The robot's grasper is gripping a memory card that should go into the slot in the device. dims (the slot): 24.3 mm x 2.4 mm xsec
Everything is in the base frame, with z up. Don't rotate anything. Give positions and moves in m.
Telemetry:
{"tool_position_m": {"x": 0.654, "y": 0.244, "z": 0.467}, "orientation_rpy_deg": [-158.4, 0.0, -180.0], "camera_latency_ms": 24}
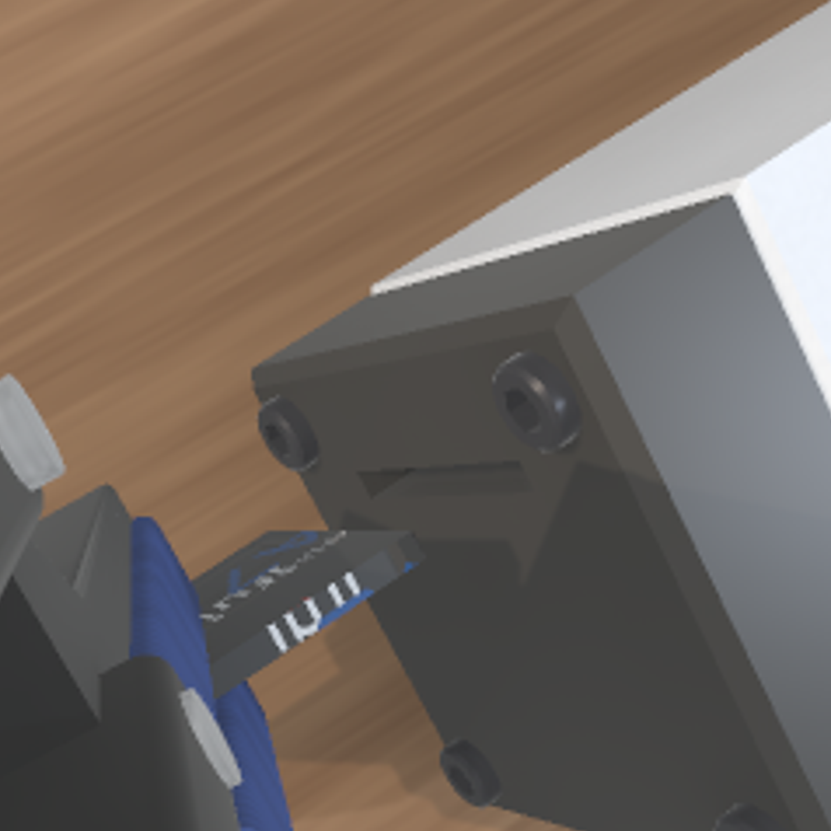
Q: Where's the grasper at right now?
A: {"x": 0.654, "y": 0.244, "z": 0.467}
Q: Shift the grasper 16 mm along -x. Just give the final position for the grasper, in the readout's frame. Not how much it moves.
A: {"x": 0.638, "y": 0.244, "z": 0.467}
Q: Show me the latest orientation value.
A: [-158.4, 0.0, -180.0]
